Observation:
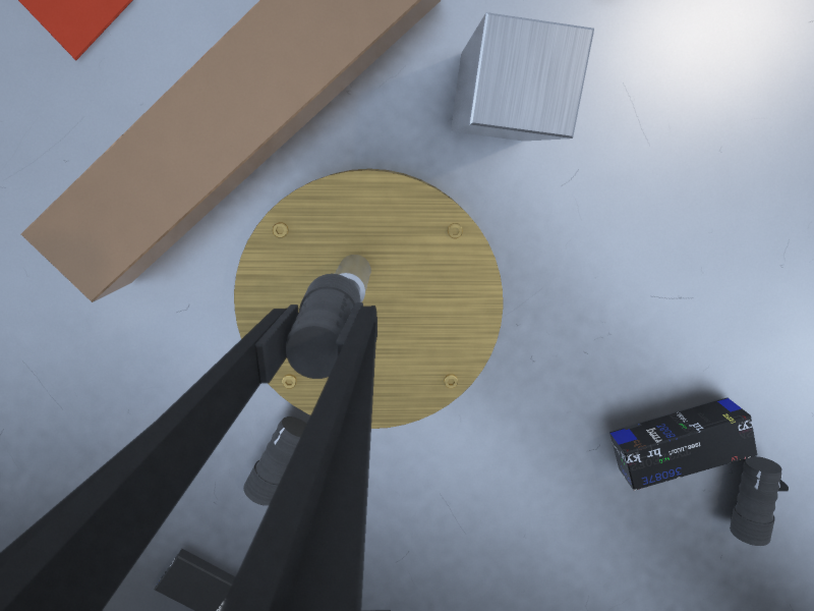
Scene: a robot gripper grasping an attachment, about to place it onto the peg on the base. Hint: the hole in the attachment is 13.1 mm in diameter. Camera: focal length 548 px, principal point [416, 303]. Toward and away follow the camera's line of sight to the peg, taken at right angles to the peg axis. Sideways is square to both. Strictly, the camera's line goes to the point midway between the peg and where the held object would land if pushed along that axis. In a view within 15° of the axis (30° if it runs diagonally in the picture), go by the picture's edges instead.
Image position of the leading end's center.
[333, 299]
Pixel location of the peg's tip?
[346, 292]
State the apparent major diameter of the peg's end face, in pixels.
30
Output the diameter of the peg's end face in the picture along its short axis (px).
28
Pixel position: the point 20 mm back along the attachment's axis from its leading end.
[324, 325]
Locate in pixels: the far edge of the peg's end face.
[340, 305]
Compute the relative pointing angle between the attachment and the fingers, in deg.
6
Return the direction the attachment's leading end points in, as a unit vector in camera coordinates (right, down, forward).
[-0.03, -0.36, 0.93]
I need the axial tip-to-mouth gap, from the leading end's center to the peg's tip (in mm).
11.3
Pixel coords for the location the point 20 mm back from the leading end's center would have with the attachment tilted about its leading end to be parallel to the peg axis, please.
[324, 319]
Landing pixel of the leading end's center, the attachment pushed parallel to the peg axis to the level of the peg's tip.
[337, 289]
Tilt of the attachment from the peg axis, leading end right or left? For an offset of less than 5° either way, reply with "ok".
ok
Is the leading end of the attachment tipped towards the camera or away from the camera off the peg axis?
Towards
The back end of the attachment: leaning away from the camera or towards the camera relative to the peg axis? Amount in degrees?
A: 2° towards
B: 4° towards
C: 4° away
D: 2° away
C
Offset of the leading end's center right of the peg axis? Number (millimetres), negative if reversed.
-2.8
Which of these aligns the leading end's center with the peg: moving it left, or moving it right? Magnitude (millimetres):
2.8 mm right
